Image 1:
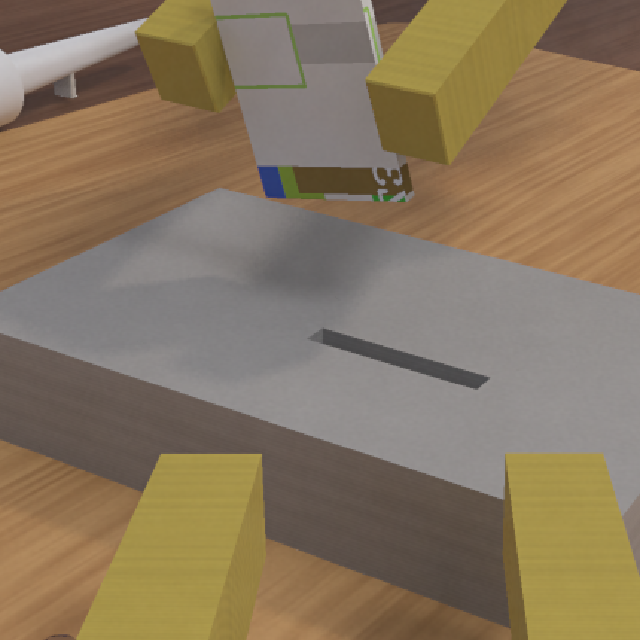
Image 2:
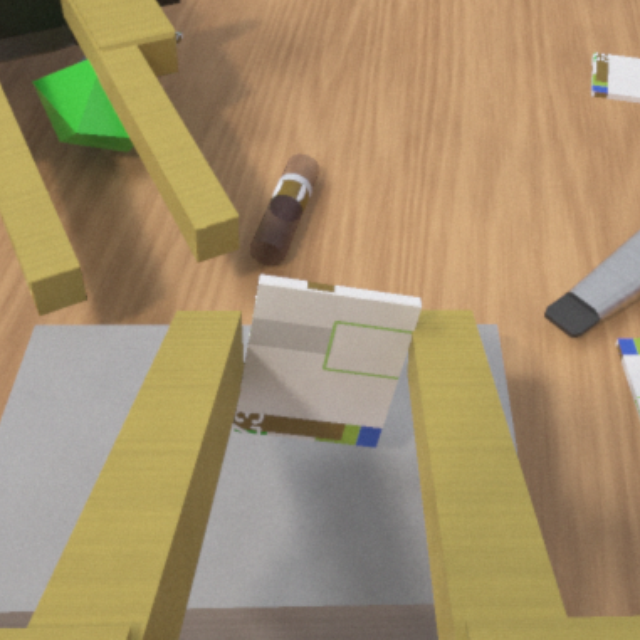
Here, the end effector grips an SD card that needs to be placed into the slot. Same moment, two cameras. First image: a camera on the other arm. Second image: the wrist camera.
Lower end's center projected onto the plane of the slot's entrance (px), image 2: (308, 480)
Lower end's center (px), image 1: (338, 197)
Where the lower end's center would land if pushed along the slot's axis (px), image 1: (338, 287)
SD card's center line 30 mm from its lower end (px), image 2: (339, 300)
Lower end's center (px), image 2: (305, 435)
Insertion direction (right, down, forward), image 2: [-0.04, 0.73, 0.69]
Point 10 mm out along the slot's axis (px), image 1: (398, 289)
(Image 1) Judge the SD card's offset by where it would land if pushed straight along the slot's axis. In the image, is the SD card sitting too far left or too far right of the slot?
Left
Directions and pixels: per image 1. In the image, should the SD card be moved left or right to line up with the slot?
Right
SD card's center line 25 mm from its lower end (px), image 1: (294, 24)
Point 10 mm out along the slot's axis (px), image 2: (208, 382)
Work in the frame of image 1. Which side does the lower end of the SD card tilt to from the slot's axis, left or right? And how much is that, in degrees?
Right, 13.6°
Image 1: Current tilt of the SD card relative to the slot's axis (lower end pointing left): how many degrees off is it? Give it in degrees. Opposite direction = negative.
-13.6
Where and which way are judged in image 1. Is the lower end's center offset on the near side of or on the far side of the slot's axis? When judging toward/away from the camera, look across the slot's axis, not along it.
Far side
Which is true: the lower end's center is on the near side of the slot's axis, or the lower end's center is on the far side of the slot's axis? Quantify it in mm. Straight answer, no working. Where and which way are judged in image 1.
Far side, 21.6 mm
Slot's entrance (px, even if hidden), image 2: (214, 414)
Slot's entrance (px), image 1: (396, 357)
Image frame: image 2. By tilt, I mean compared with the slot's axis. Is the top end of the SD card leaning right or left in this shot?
Right.
